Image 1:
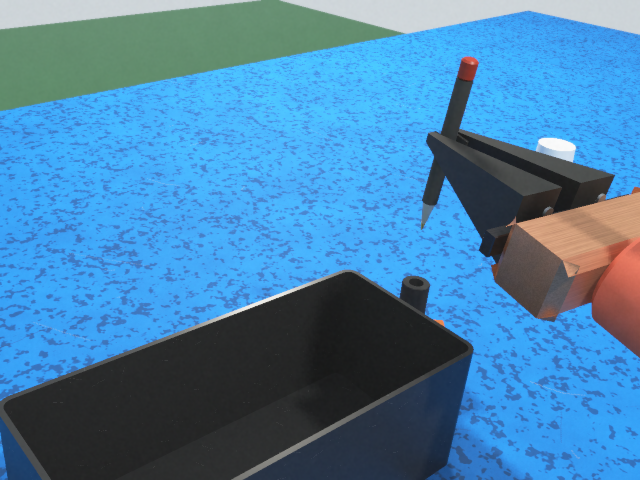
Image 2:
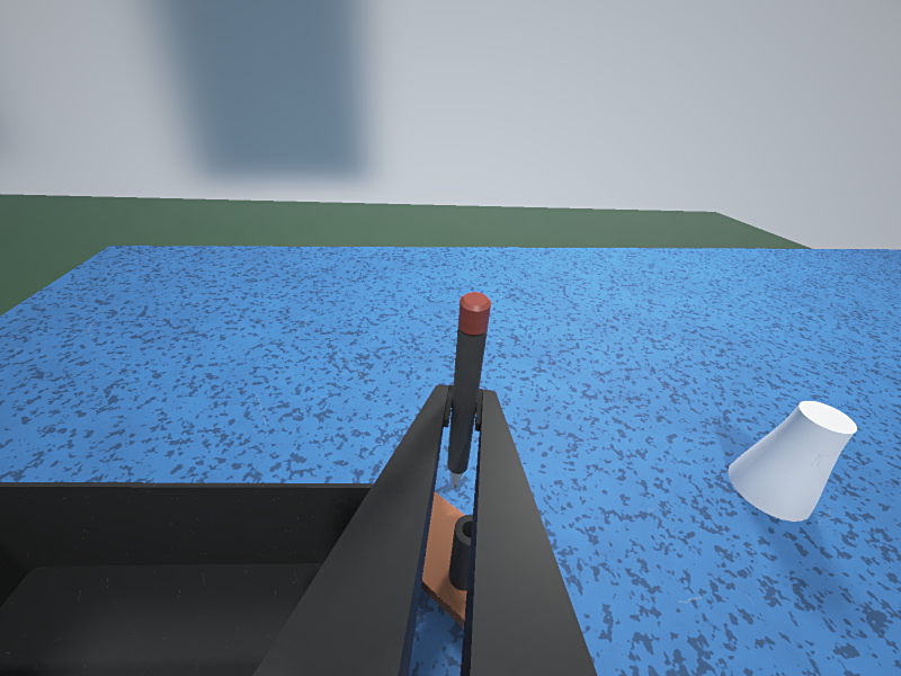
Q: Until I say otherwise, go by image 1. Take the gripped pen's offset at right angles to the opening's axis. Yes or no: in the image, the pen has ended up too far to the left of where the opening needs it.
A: Yes

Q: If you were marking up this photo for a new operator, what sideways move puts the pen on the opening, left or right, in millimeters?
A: Right, 2.3 mm

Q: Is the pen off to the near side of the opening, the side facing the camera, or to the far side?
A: near

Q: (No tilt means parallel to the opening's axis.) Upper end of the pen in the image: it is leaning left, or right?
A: right

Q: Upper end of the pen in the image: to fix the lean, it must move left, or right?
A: left

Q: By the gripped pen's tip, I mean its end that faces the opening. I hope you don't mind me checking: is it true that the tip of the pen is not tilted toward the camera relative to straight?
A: Yes

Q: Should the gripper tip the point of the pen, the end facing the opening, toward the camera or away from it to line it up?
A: Toward the camera

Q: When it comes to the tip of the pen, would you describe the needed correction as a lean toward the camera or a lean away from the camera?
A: Toward
